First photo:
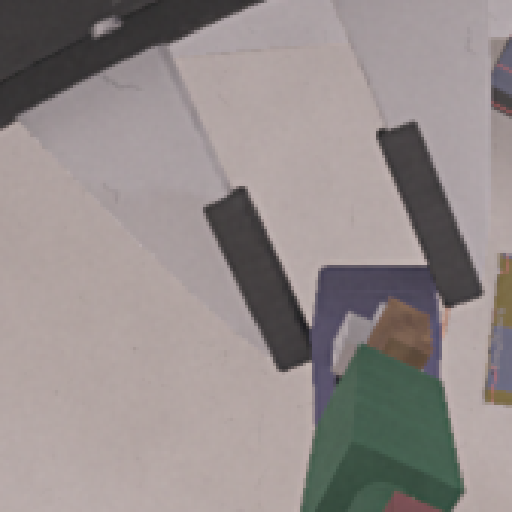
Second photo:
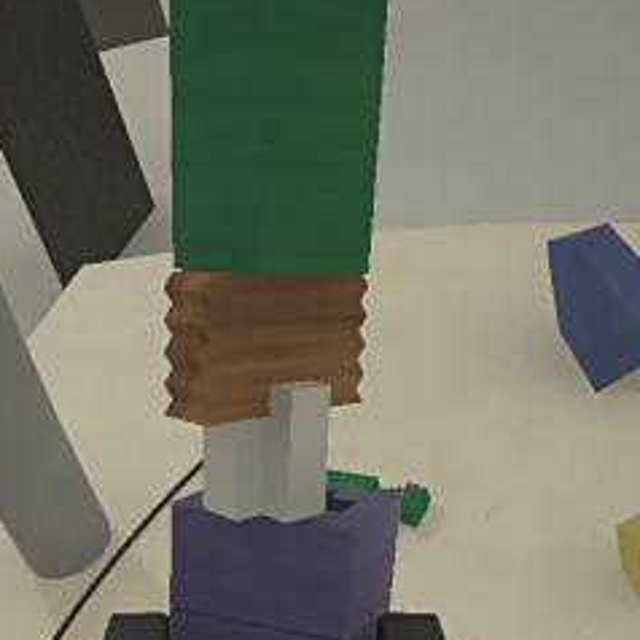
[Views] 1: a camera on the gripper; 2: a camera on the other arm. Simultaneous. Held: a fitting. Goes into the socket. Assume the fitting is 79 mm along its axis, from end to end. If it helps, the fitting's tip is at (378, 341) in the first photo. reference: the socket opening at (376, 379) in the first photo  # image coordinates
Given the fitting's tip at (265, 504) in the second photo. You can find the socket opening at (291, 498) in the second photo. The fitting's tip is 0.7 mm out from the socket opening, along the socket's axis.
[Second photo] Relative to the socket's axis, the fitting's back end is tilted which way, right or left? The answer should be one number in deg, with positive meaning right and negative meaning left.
-1.4
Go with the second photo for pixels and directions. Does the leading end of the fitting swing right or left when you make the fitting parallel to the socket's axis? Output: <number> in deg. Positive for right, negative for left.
-1.4
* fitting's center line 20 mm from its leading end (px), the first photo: (377, 393)
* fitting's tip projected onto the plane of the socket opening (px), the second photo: (264, 510)
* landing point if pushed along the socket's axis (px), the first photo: (378, 339)
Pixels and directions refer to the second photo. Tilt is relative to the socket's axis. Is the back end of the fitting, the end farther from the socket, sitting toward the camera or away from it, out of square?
Toward the camera
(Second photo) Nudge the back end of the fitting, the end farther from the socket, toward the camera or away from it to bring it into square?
Away from it
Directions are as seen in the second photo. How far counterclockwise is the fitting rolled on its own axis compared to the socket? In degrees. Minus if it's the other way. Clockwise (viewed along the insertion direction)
-26.4
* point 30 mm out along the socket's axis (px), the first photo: (376, 484)
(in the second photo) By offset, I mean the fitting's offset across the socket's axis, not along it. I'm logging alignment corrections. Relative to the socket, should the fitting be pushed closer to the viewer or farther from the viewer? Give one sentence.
It should be pushed farther from the viewer.
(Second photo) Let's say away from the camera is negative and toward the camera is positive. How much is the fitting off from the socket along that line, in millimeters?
+6.5 mm
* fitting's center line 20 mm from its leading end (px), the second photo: (270, 309)
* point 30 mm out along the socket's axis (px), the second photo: (307, 223)
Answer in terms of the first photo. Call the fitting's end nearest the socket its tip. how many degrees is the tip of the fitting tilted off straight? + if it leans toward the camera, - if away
-4.7°
